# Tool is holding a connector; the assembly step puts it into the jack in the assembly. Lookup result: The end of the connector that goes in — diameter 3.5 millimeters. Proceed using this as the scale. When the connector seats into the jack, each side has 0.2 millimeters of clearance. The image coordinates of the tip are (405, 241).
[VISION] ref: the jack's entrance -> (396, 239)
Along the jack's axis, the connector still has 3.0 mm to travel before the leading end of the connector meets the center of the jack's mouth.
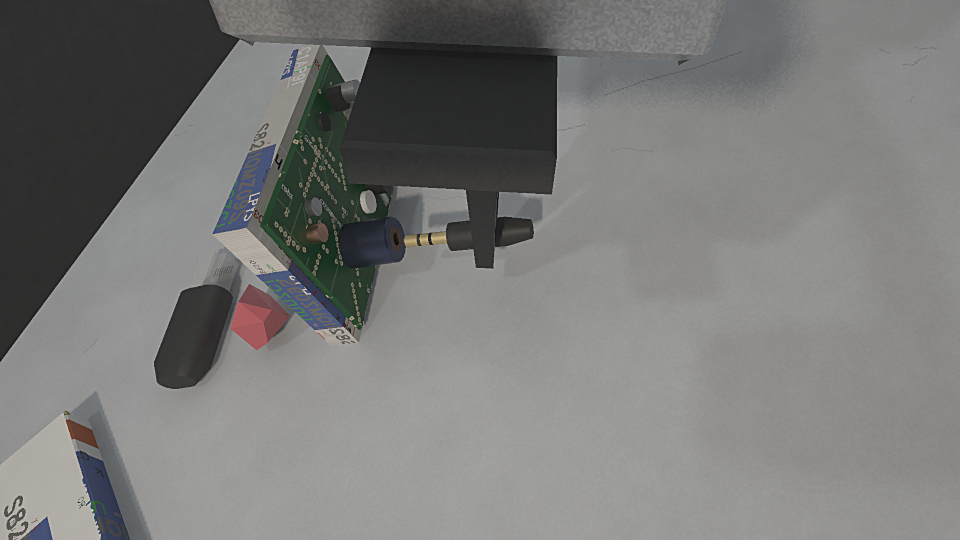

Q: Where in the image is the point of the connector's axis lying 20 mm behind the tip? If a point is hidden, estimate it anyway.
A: (471, 234)
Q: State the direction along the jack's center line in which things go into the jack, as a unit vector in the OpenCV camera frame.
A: [-0.95, 0.12, 0.30]
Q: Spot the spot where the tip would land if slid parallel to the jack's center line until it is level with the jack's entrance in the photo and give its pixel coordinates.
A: (396, 242)
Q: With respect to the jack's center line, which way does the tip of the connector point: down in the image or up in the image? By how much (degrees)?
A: 2.8 degrees up
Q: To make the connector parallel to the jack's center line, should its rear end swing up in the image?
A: yes
